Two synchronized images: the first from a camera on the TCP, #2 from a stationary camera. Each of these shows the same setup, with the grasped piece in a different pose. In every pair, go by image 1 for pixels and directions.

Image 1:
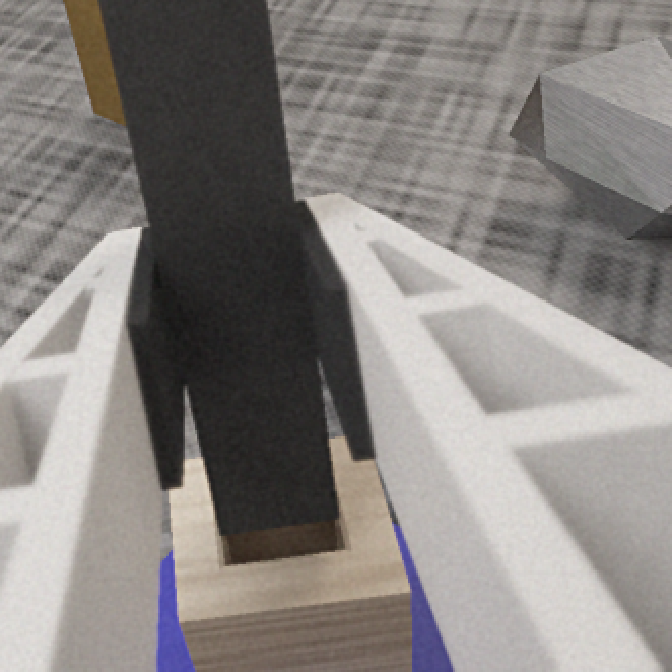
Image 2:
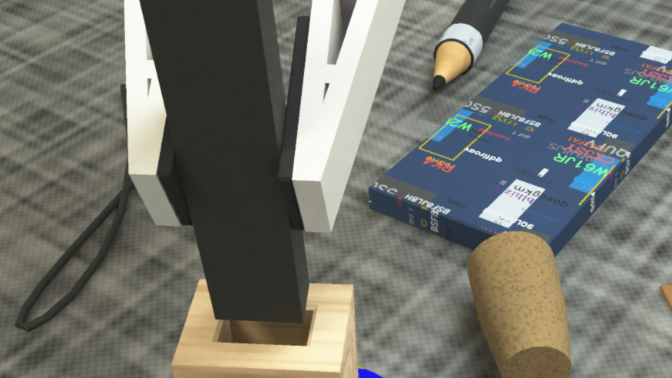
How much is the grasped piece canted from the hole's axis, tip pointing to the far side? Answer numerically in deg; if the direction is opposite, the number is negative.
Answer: -11
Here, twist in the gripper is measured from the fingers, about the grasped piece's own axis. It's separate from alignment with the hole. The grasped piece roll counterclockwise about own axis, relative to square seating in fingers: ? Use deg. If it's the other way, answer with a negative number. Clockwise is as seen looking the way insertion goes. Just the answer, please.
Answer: 0
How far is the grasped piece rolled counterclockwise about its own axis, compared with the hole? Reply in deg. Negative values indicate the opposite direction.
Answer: 0
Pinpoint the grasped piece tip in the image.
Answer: (275, 501)
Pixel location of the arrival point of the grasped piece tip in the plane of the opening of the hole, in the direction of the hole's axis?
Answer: (278, 521)
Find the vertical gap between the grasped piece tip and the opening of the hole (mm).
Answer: 5.2

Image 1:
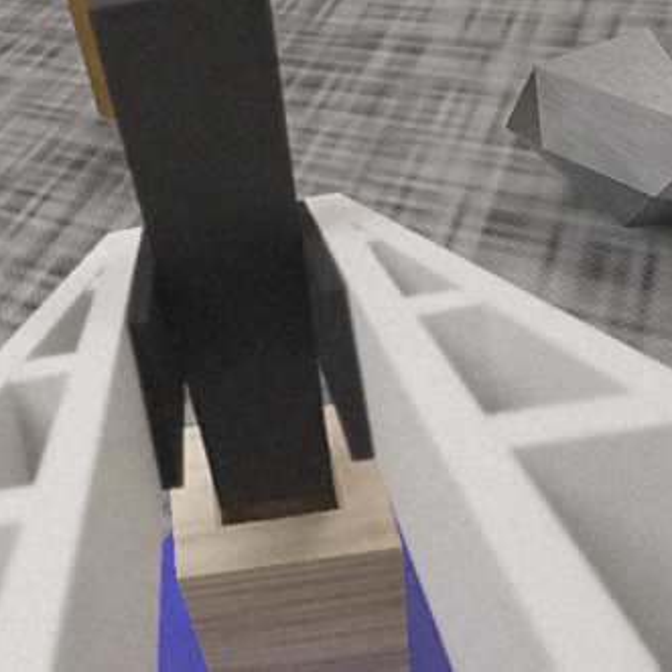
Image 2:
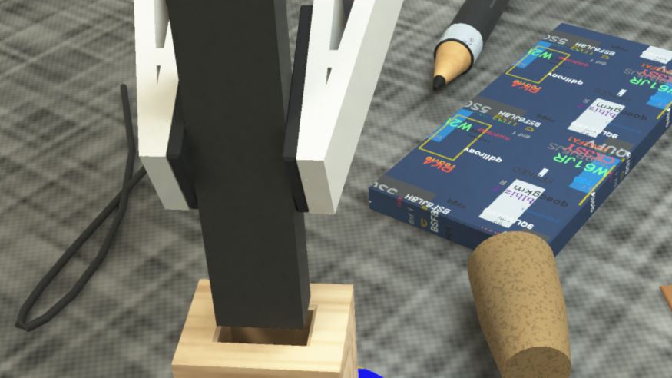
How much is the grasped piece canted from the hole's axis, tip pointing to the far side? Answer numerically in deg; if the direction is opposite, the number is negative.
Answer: 0
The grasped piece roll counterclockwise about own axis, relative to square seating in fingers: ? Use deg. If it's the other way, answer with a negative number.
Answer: 0
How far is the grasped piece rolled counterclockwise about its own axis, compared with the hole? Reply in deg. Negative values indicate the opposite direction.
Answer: 0
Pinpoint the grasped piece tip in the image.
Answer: (272, 472)
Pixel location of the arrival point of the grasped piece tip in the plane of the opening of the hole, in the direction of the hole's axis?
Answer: (274, 483)
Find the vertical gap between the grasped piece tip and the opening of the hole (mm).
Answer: 2.7

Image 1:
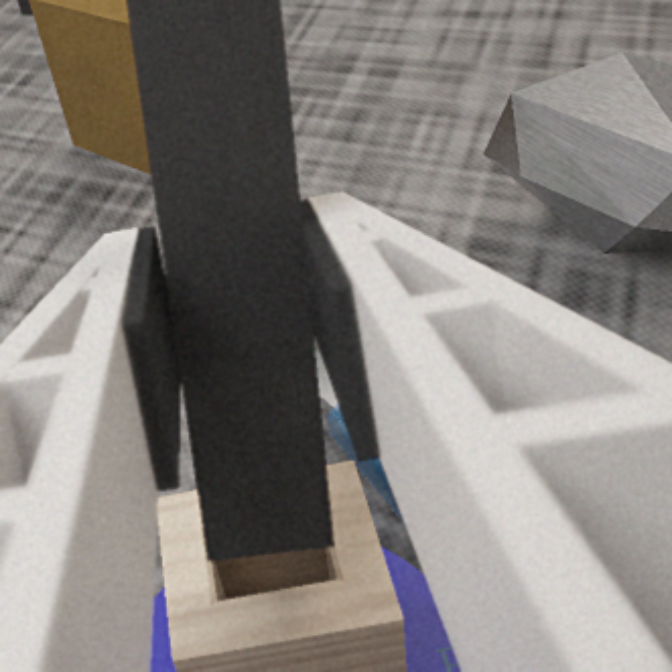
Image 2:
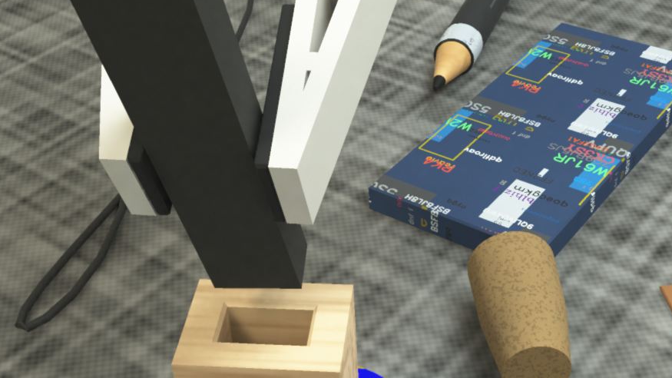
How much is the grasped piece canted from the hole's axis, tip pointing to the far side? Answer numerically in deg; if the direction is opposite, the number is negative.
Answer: -20
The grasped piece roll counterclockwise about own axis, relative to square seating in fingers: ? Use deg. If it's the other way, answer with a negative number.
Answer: 2
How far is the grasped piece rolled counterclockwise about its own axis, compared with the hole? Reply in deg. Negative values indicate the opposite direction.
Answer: -1
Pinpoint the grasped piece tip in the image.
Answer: (266, 530)
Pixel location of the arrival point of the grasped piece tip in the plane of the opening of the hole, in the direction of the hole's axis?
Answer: (275, 574)
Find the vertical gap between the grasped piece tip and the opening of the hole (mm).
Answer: 10.9

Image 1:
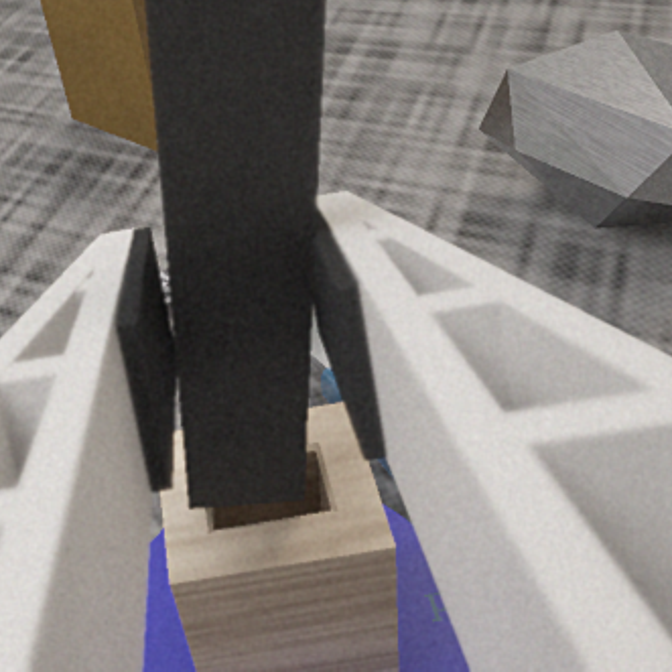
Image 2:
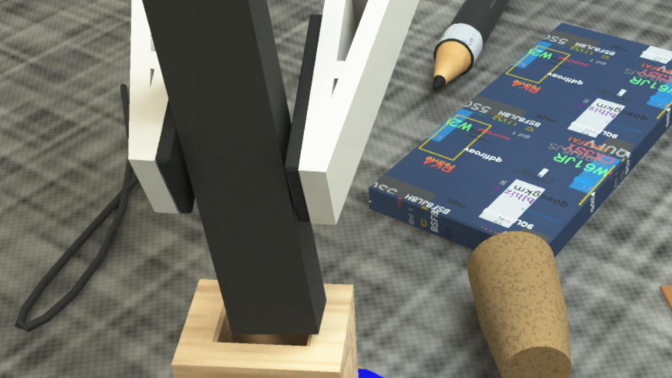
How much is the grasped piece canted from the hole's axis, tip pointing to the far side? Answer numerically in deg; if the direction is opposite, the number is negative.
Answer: 0
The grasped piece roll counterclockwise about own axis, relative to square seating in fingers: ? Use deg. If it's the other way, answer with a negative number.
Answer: 0
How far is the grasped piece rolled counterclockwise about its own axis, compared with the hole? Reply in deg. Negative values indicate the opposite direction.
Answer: -2
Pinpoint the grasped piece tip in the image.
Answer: (242, 476)
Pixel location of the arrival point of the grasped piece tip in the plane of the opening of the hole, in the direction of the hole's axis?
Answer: (243, 484)
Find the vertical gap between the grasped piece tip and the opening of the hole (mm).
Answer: 2.0
